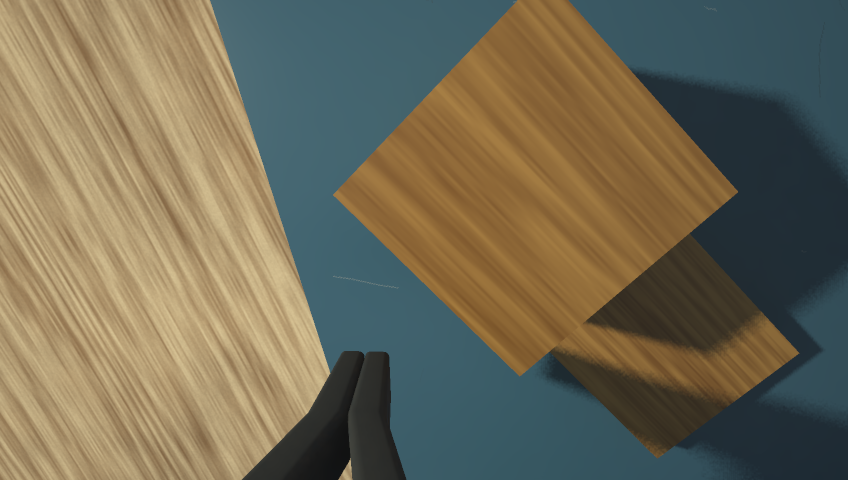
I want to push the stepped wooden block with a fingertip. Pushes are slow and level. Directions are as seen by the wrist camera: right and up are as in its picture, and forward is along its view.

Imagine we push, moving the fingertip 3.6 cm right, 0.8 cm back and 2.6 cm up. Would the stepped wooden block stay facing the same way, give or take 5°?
Yes

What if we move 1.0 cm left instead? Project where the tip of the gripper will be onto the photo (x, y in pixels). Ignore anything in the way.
(325, 376)

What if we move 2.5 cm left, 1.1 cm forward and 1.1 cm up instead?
(274, 320)

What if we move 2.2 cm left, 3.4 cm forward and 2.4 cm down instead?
(310, 420)

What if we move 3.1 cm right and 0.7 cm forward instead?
(492, 367)
